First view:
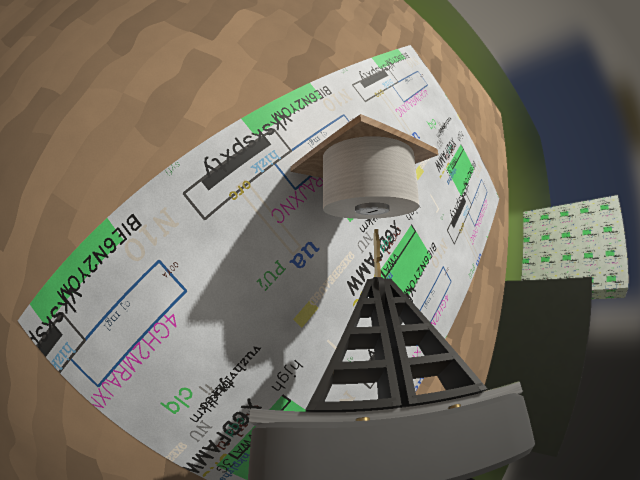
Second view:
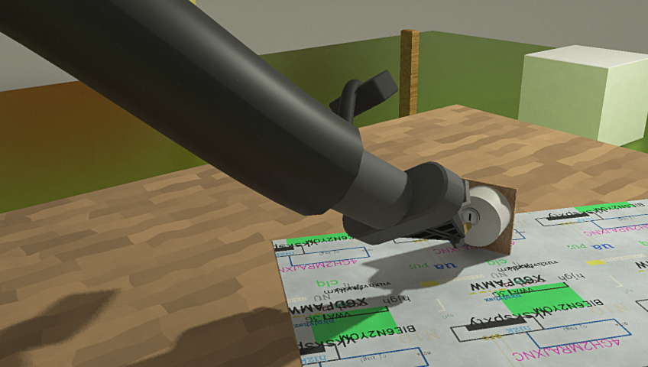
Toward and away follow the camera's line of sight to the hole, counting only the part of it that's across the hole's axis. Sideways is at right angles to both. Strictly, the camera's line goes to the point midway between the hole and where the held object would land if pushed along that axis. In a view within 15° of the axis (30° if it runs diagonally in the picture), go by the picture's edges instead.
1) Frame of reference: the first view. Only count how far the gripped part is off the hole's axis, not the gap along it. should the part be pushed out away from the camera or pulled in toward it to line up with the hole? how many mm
pulled in toward the camera, 3.9 mm
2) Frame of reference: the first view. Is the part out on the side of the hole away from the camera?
Yes
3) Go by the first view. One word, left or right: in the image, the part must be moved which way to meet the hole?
left
